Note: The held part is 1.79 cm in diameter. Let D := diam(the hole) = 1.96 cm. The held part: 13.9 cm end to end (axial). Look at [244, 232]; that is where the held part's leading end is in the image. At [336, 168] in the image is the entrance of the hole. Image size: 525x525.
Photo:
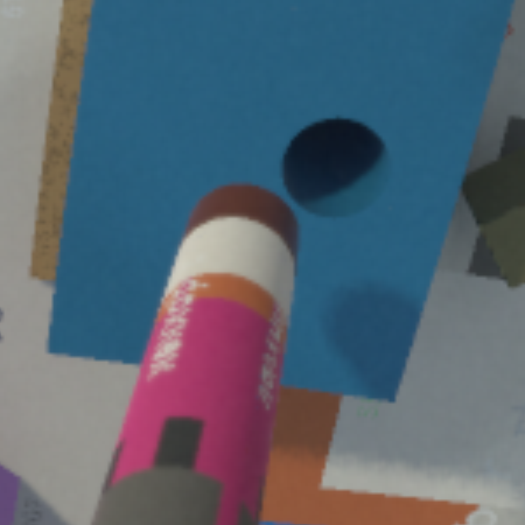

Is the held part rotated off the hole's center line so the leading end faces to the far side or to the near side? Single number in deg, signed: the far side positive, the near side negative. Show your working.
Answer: Leading end at [244, 232]
50 mm back along its center line: [204, 402]
If it were straight, that would be at [261, 406]
The difference has a component of 11.0 px to the near side
At about 6.68 px/mm, that's 11.0 / 6.68 = 1.6 mm
Its tail end leans asin(1.6 / 50) = 2° that way, so its leading end points to the far side
Answer: 2
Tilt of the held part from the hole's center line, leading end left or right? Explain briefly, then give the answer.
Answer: Leading end at [244, 232]
50 mm back along its center line: [204, 402]
If it were straight, that would be at [261, 406]
The difference has a component of 55.1 px left
At about 7.99 px/mm, that's 55.1 / 7.99 = 6.9 mm
Its tail end leans asin(6.9 / 50) = 8° that way, so its leading end points right
Answer: Right
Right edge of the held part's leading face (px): [293, 225]
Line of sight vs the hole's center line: 24°
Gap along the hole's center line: 25.8 mm
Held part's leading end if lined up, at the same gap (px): [354, 230]
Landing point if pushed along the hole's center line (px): [237, 170]
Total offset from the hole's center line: 17.6 mm
